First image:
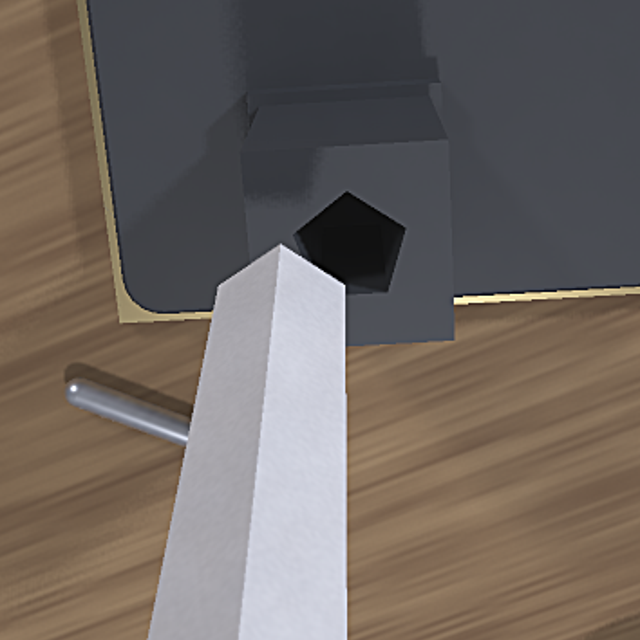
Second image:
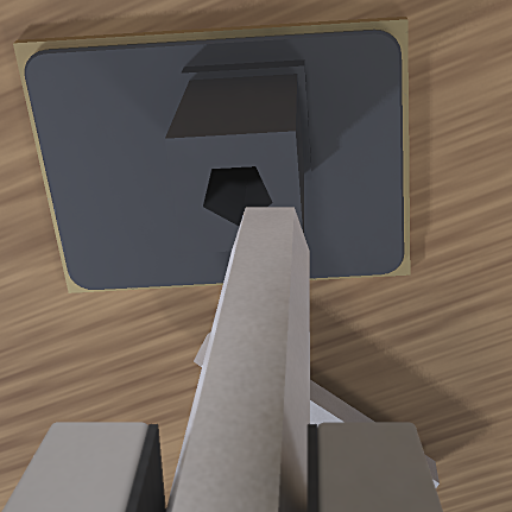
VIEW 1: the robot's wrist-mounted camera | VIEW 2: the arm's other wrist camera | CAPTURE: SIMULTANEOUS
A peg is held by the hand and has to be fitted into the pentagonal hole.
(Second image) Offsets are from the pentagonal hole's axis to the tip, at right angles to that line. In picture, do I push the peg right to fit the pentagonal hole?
No
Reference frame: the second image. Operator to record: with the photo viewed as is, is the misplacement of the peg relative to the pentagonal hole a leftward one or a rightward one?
Rightward
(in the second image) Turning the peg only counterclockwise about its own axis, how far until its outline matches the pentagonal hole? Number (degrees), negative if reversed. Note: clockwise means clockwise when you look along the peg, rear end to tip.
4
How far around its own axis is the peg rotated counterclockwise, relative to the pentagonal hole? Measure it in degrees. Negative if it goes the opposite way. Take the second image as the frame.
-4
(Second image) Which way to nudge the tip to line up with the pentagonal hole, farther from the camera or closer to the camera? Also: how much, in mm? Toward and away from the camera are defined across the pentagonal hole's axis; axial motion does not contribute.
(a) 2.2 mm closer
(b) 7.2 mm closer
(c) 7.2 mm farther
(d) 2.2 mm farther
d
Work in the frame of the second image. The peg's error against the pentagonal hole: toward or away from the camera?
Toward
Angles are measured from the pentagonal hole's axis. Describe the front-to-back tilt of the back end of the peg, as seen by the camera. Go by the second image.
Leaning toward the camera
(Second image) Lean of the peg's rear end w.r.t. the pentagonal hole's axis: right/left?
left
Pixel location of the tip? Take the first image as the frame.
(282, 303)
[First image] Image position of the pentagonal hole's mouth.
(350, 248)
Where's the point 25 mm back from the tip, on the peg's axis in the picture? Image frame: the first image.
(271, 418)
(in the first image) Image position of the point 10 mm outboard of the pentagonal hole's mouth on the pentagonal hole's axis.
(350, 270)
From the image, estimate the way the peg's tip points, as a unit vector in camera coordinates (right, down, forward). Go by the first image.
[0.00, -0.49, 0.87]
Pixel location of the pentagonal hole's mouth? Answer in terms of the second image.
(236, 194)
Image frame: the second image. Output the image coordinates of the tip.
(270, 239)
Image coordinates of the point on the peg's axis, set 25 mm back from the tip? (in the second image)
(263, 294)
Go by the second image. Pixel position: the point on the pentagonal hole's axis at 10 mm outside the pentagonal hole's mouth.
(232, 216)
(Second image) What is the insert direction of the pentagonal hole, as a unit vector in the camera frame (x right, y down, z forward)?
[0.00, -0.40, 0.92]
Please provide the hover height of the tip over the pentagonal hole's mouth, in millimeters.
20.6
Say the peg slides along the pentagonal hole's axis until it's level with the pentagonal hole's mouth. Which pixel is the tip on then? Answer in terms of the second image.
(274, 190)
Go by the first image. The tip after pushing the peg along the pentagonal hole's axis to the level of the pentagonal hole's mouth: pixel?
(290, 255)
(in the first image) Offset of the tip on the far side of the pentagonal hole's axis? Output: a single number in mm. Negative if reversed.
1.6
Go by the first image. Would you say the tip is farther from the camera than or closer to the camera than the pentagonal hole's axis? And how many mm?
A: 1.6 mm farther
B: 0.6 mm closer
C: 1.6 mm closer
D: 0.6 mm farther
A
